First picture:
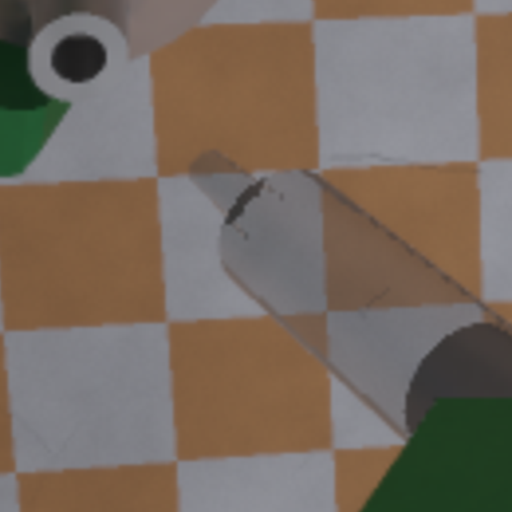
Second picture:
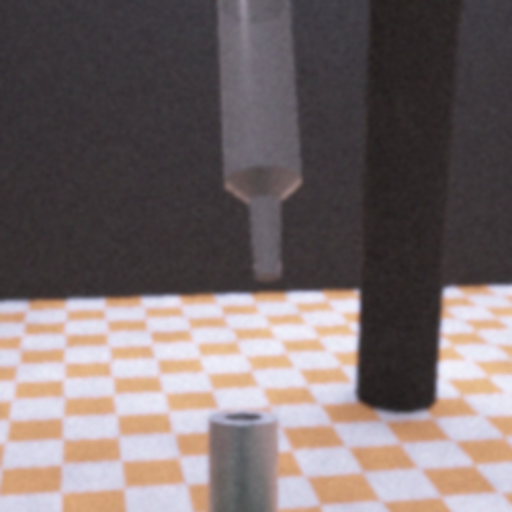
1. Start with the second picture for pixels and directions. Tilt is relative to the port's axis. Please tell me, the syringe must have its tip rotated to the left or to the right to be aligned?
To the left.
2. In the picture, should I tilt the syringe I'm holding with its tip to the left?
Yes
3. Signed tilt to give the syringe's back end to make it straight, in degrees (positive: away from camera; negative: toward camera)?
-21°
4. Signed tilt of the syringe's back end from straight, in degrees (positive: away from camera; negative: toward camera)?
+21°
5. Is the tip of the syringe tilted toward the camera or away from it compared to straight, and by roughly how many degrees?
Toward the camera, 21°
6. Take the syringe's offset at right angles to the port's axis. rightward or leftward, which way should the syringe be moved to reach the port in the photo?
leftward
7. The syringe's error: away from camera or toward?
Away from the camera.
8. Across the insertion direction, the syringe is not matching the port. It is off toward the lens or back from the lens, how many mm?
Back from the lens, 11.2 mm.
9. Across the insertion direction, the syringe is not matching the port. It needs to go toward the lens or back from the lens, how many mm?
Toward the lens, 11.2 mm.
